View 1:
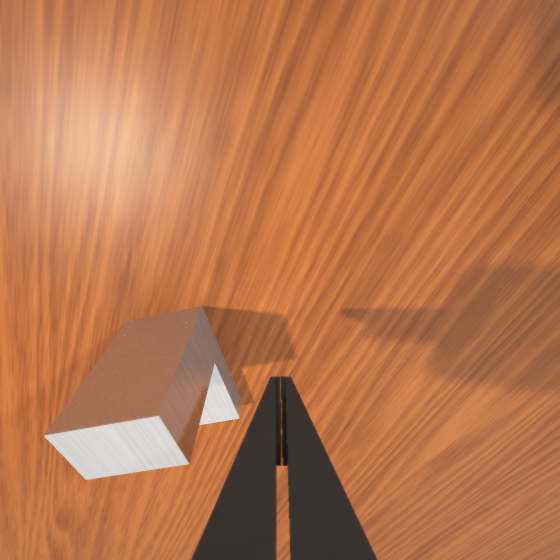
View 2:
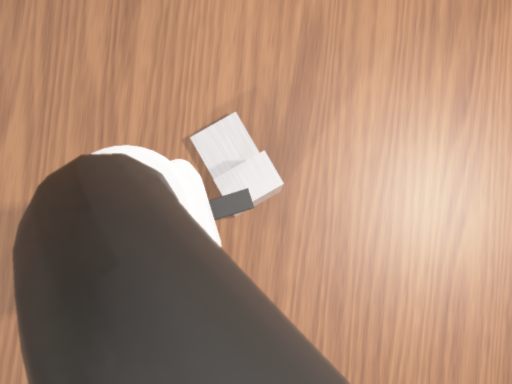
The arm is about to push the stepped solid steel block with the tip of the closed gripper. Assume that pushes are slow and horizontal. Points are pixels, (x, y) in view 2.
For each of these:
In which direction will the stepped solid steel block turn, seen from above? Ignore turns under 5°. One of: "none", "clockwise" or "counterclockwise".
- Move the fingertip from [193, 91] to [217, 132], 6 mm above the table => none
